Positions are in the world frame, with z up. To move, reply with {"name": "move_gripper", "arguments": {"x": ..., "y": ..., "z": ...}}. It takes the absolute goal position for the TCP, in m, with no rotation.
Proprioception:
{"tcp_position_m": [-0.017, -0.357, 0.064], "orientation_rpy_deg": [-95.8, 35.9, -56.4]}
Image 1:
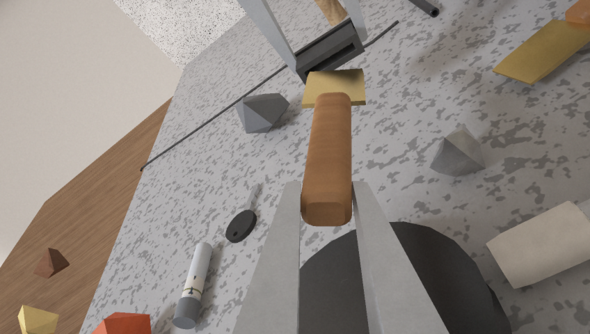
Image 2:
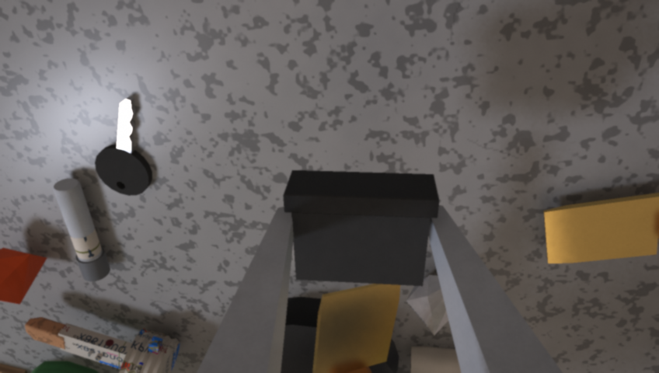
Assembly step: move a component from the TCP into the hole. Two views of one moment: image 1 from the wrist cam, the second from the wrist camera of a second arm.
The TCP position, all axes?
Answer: [-0.017, -0.357, 0.064]
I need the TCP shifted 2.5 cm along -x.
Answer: {"name": "move_gripper", "arguments": {"x": -0.042, "y": -0.357, "z": 0.064}}
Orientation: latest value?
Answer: [-95.8, 35.9, -56.4]
